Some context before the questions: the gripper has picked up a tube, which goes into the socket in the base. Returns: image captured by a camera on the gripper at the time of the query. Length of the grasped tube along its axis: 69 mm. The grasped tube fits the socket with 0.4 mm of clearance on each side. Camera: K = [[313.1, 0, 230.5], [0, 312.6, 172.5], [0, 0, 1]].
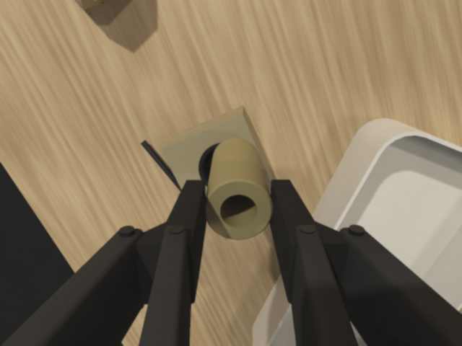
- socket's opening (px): (225, 169)
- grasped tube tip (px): (236, 160)
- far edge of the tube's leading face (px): (233, 181)
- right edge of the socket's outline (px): (247, 172)
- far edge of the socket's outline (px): (222, 189)
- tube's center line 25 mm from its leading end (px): (236, 174)
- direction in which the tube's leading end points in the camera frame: [0.00, -0.36, 0.93]
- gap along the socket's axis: 11.1 mm
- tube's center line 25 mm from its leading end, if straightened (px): (234, 174)
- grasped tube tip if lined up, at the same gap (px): (224, 175)
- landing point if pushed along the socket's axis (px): (236, 155)
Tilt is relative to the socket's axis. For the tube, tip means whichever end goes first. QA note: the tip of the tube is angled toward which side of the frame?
Left
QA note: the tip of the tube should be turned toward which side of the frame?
Right
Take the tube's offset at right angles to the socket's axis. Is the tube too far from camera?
No
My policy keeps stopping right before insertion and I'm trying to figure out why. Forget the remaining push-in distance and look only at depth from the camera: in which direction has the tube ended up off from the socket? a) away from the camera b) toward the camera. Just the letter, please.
b
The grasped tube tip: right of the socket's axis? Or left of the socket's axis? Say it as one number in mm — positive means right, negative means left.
+6.2
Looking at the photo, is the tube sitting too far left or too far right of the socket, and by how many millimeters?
Too far right, 6.2 mm
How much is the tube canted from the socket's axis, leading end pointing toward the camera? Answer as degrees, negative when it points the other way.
0
